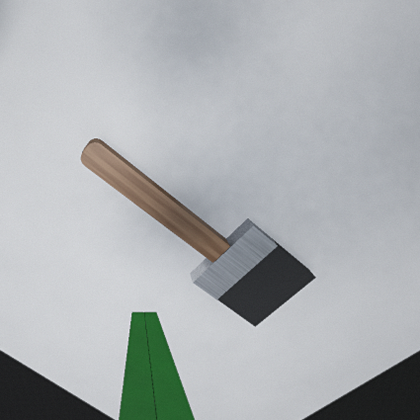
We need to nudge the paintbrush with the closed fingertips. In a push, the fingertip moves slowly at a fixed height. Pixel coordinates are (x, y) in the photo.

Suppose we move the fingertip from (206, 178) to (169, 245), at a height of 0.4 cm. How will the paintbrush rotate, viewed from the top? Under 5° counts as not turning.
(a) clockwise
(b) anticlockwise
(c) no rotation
b
